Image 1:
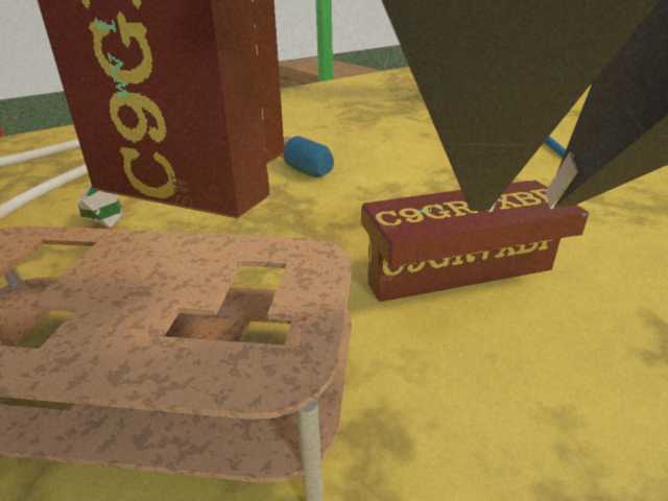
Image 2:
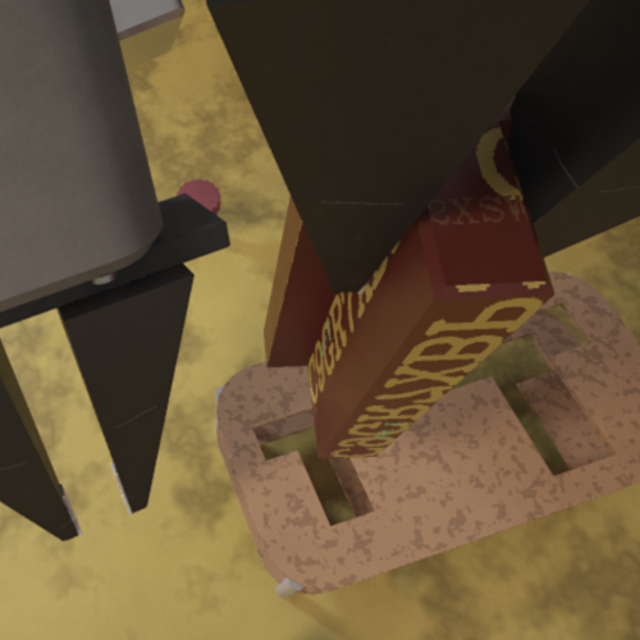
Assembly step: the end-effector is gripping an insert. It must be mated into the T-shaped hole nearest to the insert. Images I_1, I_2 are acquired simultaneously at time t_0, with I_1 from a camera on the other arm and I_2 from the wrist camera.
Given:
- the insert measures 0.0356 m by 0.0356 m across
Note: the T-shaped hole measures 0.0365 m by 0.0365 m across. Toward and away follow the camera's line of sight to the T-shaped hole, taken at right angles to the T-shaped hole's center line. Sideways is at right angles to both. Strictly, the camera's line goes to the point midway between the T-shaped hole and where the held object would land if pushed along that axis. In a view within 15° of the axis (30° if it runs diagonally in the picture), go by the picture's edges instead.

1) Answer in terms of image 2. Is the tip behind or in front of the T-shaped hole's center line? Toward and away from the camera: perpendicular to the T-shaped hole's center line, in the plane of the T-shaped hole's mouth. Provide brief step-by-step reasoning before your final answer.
Image 2: tip at (337, 391), T-shaped hole at (328, 462)
Image 1: tip at (217, 176), T-shaped hole at (247, 296)
Let g be the gap along the axis, d the offset away from image 2's camera, and s the offset to the right in image 2
s ≈ -7.4 mm
In image 2 it looks 16.8 mm out along the axis: 0.31 g + 0.95 d + 0.06 s = 16.8
In image 1 it looks 27.5 mm out along the axis: 0.8 g - 0.18 d + 0.57 s = 27.5
Solving: g = 40.7 mm, d = 4.9 mm
Final answer: Behind
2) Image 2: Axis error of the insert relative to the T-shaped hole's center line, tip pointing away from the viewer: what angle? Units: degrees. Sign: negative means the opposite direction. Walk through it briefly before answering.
If it were straight, the insert would be seen about 24° from end-on
It's seen about 22° from end-on
Its top leans 24 - 22 = 2° toward the viewer, so its tip points away from the viewer
Final answer: 2
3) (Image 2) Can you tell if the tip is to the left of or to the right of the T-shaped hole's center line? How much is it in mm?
Left, 7.4 mm
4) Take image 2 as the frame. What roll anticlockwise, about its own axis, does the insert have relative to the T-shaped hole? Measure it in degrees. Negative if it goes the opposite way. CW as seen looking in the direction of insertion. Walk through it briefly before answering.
Across its tip, its midline runs from (273, 394) to (401, 389)
Matched to the T-shaped hole, that would run from (277, 411) to (395, 372)
So it's rolled about 17° clockwise
Final answer: -17
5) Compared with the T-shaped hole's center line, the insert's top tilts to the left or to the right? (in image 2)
Right
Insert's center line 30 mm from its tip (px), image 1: (195, 26)
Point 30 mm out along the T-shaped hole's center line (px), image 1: (233, 202)
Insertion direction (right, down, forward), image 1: [0.02, 0.85, 0.53]
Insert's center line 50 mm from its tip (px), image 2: (388, 304)
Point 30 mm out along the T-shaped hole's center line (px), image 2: (346, 433)
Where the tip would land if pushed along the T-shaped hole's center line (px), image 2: (314, 437)
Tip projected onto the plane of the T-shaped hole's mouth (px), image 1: (241, 317)
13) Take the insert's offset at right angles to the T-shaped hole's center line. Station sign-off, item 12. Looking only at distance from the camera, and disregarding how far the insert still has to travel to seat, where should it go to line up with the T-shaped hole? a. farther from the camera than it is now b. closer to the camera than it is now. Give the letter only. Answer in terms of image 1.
a
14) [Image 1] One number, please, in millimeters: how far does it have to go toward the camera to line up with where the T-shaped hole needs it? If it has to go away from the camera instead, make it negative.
-8.6 mm
